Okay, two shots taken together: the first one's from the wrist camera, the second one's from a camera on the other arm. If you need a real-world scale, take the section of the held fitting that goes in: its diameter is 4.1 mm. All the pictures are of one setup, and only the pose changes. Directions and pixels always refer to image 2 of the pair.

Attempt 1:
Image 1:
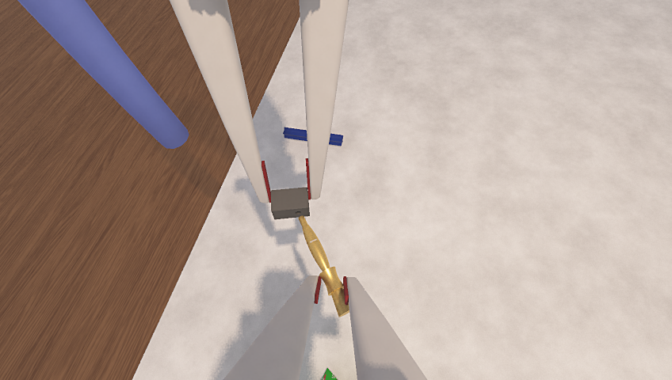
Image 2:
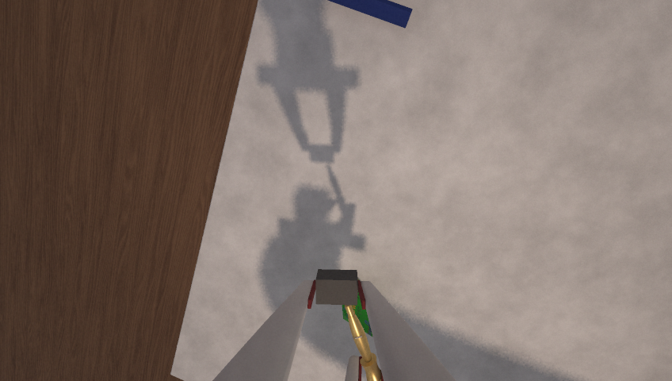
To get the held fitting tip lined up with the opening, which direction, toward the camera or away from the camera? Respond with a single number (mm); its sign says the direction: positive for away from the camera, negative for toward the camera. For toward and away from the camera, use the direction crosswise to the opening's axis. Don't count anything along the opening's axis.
-0.1

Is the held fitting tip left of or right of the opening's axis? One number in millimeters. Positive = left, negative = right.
-1.5

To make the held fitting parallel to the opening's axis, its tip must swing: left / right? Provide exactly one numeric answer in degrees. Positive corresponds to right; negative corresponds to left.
20

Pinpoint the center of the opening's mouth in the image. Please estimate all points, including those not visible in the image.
[345, 299]

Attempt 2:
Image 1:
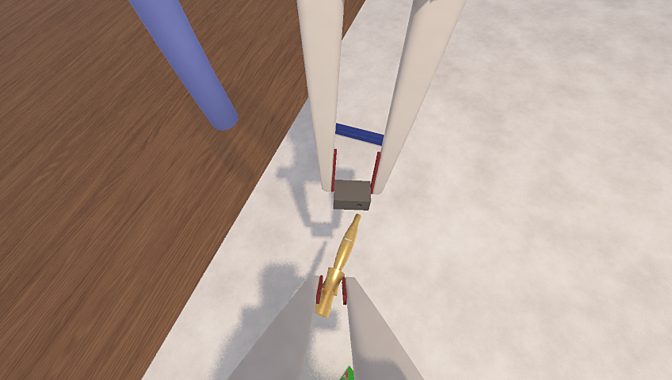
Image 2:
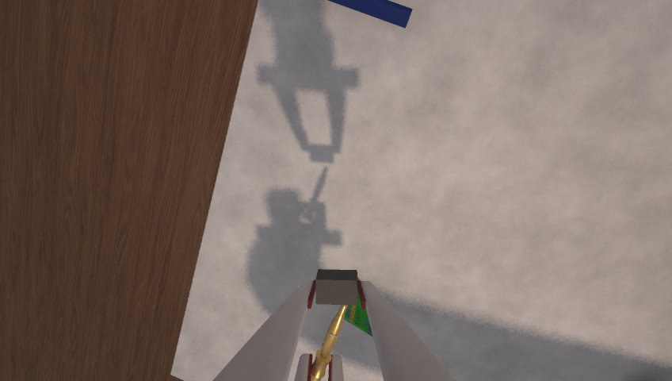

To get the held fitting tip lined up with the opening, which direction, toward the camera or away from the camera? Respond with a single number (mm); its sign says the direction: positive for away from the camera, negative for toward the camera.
-3.5

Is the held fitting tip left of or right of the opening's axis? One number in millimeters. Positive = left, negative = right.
0.1

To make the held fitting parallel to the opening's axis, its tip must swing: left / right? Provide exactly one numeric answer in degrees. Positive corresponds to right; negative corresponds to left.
-20

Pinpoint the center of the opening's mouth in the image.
[345, 299]

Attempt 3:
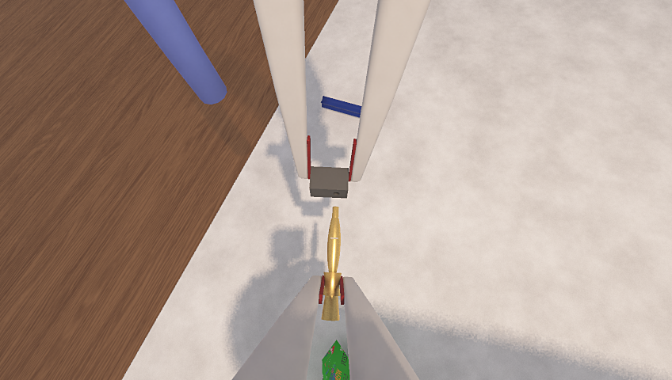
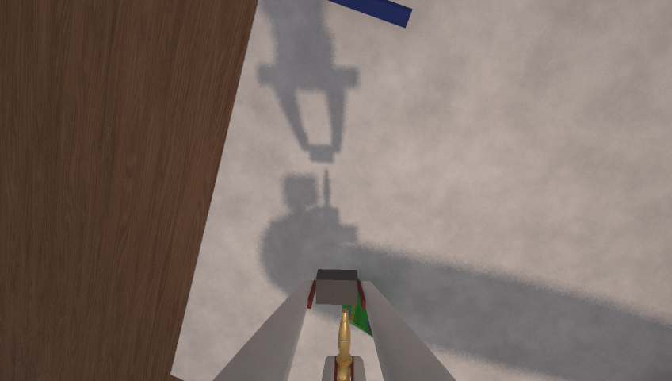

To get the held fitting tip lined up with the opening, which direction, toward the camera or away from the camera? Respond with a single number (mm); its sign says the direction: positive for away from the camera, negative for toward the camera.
-1.6

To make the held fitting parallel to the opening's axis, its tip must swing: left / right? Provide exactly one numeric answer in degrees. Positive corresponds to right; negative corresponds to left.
0

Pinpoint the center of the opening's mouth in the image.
[345, 299]

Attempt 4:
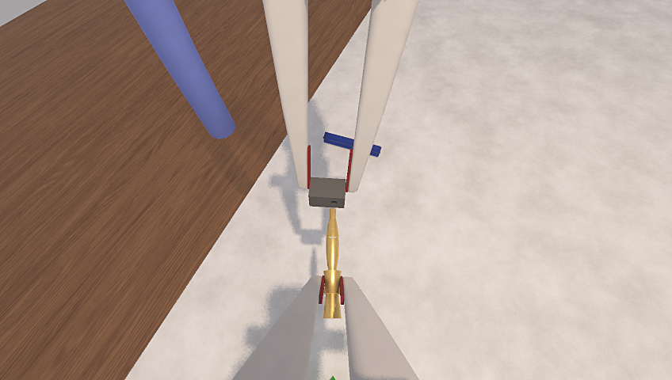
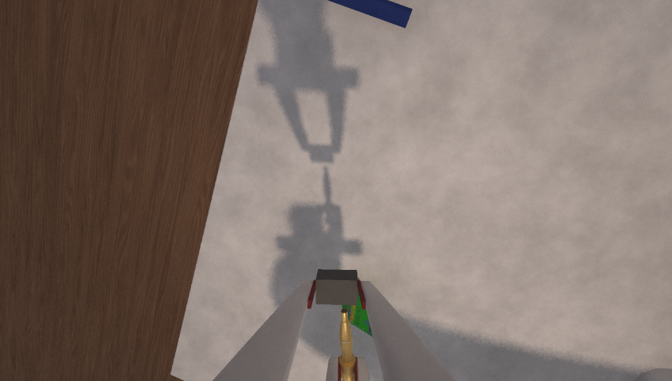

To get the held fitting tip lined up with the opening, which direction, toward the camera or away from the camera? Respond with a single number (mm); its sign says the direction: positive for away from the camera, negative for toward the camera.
2.0

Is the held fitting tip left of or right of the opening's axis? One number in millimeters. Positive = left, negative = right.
0.5

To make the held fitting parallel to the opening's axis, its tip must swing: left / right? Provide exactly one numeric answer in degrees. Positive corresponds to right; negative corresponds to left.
3

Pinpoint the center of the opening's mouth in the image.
[345, 299]
